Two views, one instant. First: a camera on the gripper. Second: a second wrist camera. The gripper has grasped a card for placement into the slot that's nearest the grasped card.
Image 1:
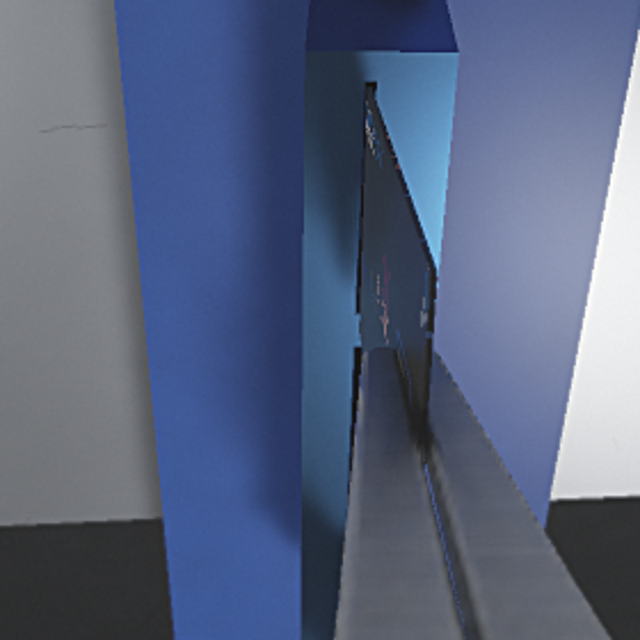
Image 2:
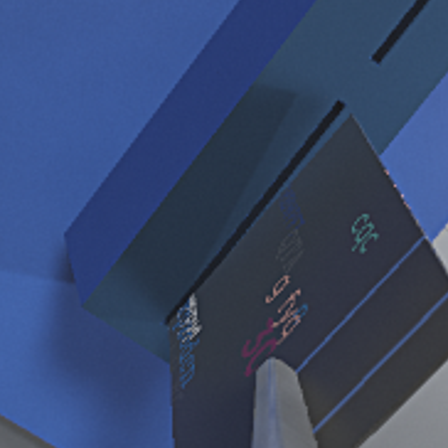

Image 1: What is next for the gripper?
Tilt the card's back end 4.4° to the left and 8.0° further from the camera, pivoting on its leading end. Then push it straight in.
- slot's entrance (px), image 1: (365, 205)
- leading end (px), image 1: (364, 215)
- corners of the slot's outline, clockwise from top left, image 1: (365, 85), (375, 85), (364, 310), (356, 310)
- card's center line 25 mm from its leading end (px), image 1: (376, 266)
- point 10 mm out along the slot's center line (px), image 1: (365, 230)
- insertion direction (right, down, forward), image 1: [0.06, -0.55, 0.83]
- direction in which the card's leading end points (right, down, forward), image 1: [0.00, -0.42, 0.91]
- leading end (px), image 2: (257, 223)
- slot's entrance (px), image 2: (252, 217)
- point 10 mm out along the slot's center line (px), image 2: (264, 232)
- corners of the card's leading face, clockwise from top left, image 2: (346, 118), (349, 121), (176, 319), (172, 317)
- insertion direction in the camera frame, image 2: [-0.14, -0.35, 0.92]
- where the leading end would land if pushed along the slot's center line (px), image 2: (253, 217)
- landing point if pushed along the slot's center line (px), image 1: (364, 206)
